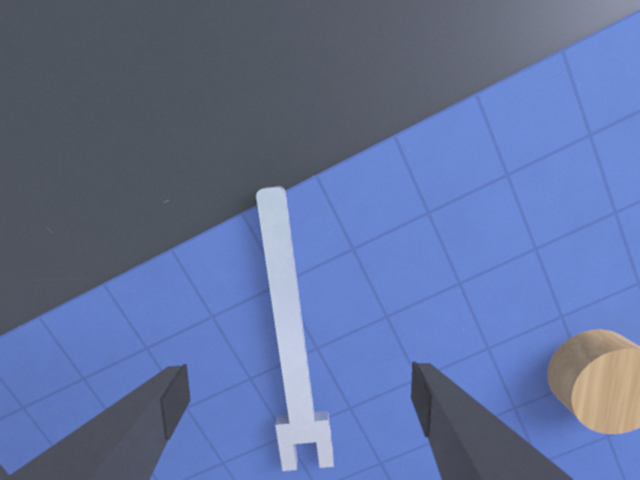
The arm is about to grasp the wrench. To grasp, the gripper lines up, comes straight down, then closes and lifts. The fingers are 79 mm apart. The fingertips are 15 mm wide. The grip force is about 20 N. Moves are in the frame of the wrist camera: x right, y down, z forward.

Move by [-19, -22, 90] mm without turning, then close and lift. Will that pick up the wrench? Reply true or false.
false

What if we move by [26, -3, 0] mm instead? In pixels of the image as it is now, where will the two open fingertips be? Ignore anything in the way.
[260, 372] and [483, 370]

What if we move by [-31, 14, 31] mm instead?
[143, 386] and [322, 384]

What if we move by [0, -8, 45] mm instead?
[222, 329] and [387, 327]
